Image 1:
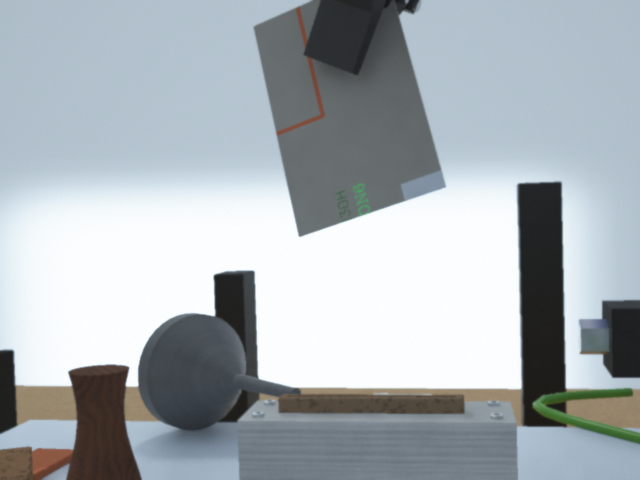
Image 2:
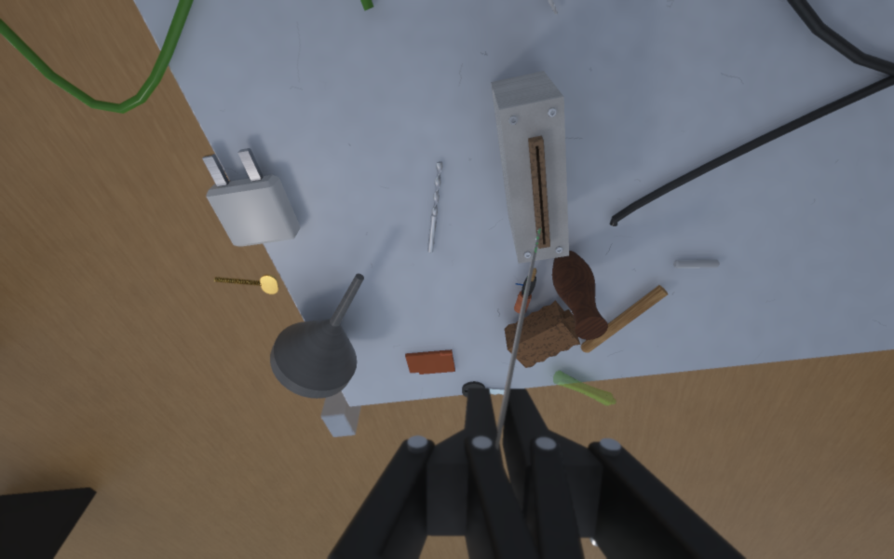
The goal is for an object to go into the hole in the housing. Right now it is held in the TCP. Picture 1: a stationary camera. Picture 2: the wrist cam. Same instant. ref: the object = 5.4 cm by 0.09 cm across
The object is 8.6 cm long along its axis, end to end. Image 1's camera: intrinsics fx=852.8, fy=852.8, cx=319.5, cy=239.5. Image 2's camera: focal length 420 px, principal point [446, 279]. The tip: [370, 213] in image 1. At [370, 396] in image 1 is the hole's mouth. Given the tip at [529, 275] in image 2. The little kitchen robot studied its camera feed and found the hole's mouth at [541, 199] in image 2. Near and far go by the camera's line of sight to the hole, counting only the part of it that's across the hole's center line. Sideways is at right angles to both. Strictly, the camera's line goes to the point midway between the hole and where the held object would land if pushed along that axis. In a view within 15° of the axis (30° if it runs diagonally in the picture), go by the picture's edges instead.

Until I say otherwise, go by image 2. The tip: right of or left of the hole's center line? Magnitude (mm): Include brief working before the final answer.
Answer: Tip at [529, 275], hole at [541, 199]
Gap along the axis ≈ 58.8 mm
Pushed straight in, it lands at [511, 203]
Its miss has a component of 29.2 px left
Scale that way ≈ 2.07 px/mm
Offset = 29.2 / 2.07 = 14.1 mm
Answer: left, 14.1 mm
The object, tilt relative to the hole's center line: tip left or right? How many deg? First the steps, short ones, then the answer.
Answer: Tip at [529, 275]
50 mm back along its center line: [505, 396]
If it were straight, that would be at [554, 378]
The difference has a component of 55.7 px left
At about 3.25 px/mm, that's 55.7 / 3.25 = 17.1 mm
Its tail end leans asin(17.1 / 50) = 20° that way, so its tip points right
Answer: right, 20°
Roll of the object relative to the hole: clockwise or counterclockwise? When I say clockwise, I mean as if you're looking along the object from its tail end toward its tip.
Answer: clockwise
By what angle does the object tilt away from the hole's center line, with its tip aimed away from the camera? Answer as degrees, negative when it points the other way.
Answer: -11
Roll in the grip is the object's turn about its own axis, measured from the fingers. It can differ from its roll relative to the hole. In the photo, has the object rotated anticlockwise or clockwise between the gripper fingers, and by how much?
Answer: It has rotated 2° anticlockwise between the fingers.
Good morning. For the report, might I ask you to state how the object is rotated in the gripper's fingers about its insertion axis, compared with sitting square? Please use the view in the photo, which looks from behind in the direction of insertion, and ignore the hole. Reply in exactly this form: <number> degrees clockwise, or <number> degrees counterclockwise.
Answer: 2 degrees counterclockwise
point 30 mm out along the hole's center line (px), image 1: [367, 303]
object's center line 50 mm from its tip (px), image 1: [338, 83]
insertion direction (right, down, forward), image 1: [0.03, 1.00, 0.03]
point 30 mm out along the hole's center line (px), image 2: [552, 230]
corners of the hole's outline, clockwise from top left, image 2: [535, 148], [538, 147], [545, 242], [543, 243]
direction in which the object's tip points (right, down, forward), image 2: [0.26, -0.79, 0.55]
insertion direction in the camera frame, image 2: [0.01, -0.61, 0.79]
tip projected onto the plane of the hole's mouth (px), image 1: [375, 386]
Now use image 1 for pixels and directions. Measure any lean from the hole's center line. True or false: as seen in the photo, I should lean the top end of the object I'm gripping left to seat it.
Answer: False
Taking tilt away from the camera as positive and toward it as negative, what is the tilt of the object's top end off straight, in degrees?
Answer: +20°
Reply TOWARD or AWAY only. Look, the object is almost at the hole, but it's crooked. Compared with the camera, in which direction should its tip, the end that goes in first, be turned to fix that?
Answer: AWAY
